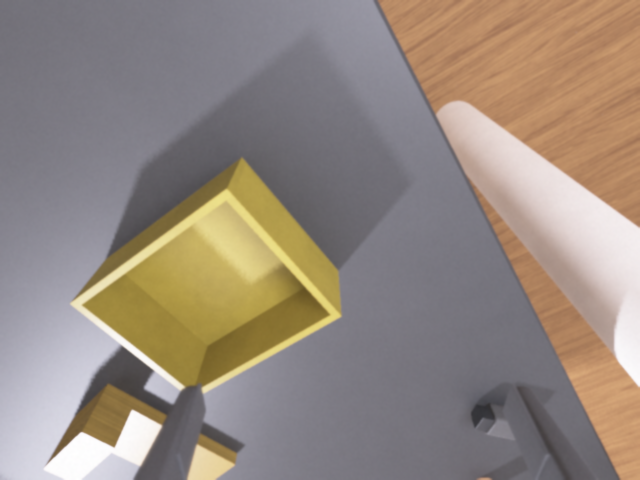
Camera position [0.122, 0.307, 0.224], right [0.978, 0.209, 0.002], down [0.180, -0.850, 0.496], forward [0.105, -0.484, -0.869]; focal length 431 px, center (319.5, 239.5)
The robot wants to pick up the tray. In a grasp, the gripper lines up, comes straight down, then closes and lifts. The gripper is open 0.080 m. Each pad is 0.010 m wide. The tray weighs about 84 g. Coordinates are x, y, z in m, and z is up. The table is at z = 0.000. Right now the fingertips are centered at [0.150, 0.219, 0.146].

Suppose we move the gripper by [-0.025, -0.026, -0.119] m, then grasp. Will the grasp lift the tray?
Yes
